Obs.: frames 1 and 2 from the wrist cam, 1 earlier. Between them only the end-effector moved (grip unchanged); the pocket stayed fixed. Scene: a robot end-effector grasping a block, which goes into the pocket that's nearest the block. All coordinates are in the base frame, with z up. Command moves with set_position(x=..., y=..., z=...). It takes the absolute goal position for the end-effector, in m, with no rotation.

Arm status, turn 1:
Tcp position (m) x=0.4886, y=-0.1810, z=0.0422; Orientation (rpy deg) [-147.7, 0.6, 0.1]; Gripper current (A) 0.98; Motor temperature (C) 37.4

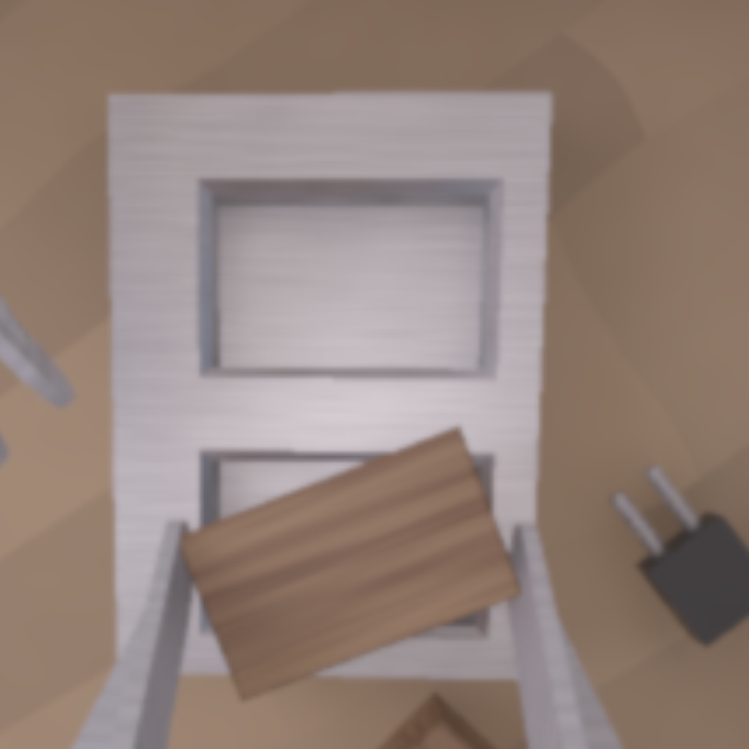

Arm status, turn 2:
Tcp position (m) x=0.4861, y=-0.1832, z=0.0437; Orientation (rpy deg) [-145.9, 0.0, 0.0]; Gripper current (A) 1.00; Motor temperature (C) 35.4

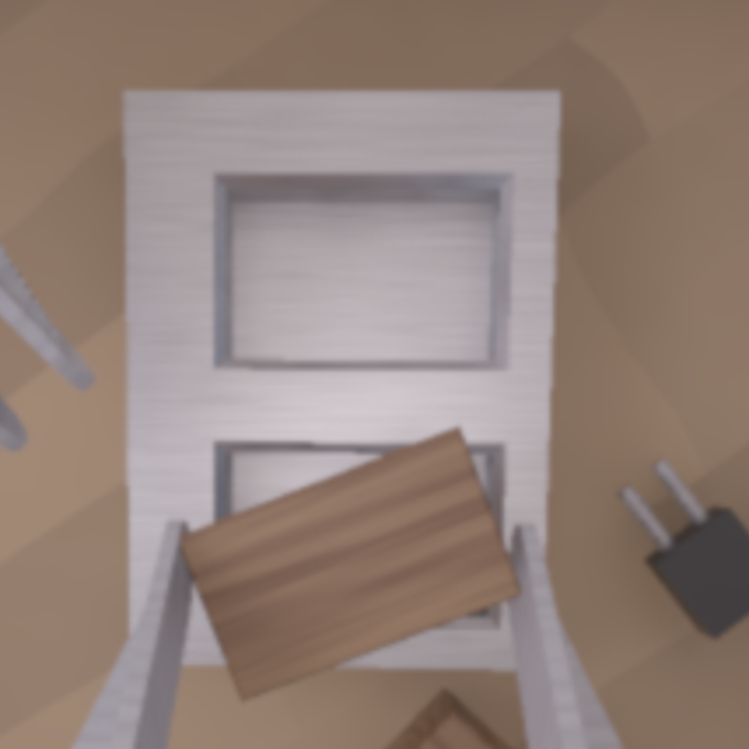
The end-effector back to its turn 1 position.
set_position(x=0.4886, y=-0.1810, z=0.0422)
